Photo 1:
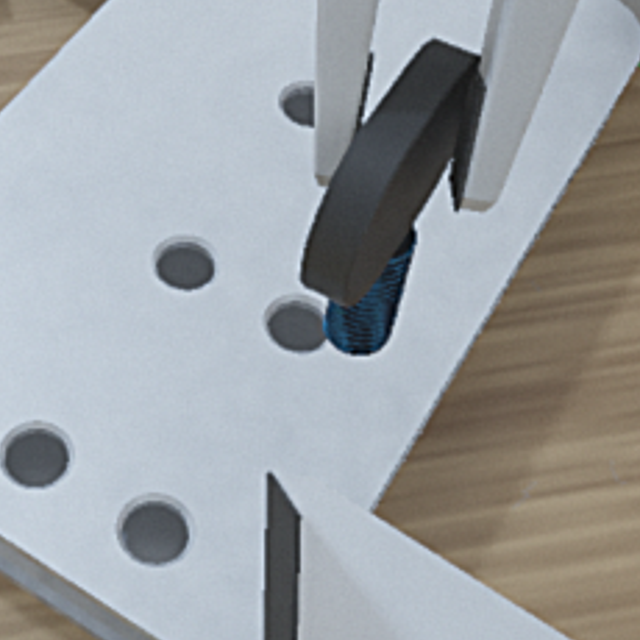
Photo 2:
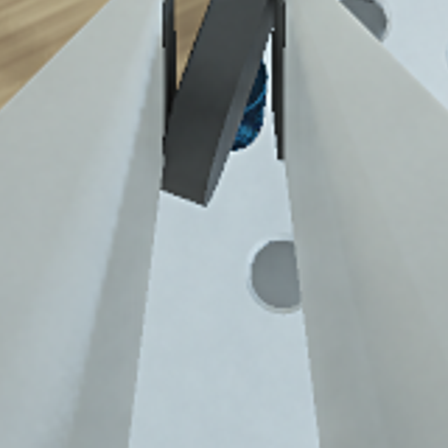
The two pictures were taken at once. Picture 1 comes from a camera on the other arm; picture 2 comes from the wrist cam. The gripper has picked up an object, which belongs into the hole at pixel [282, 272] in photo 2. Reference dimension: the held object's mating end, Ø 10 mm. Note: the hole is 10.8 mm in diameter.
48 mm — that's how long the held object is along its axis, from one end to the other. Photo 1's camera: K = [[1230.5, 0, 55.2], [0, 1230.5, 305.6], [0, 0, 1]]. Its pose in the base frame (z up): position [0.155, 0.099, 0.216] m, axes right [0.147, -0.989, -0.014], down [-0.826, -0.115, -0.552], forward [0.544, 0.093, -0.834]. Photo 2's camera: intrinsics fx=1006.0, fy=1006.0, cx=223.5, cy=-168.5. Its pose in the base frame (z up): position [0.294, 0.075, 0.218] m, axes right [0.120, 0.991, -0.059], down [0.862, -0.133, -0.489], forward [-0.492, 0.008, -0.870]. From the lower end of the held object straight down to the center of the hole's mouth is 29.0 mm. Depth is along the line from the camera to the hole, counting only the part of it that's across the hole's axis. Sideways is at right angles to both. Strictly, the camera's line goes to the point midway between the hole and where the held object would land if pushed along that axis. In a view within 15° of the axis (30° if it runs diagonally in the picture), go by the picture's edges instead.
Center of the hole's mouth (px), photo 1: (299, 323)
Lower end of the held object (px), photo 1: (356, 329)
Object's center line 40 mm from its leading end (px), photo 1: (400, 146)
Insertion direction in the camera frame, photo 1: [0.01, 0.55, 0.83]
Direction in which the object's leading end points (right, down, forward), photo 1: [0.07, 0.56, 0.82]
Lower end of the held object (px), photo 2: (230, 119)
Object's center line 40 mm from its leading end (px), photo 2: (232, 36)
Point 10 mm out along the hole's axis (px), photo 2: (281, 265)
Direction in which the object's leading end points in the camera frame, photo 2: [0.00, 0.49, 0.87]
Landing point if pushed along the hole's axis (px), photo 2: (239, 158)
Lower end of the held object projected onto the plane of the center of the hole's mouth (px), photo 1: (323, 423)
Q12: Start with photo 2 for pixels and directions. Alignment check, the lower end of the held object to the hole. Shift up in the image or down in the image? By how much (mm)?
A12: Down, 18.5 mm
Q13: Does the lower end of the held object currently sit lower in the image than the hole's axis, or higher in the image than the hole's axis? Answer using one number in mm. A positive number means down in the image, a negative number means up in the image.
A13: -18.5
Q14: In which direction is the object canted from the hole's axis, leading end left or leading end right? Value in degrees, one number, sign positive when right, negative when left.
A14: -3
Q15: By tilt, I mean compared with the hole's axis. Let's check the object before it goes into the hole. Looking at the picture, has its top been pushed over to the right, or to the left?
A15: Right
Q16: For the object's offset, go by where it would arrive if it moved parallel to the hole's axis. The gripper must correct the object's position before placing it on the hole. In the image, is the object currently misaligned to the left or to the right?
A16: To the left
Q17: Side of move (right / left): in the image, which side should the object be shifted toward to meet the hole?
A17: Right
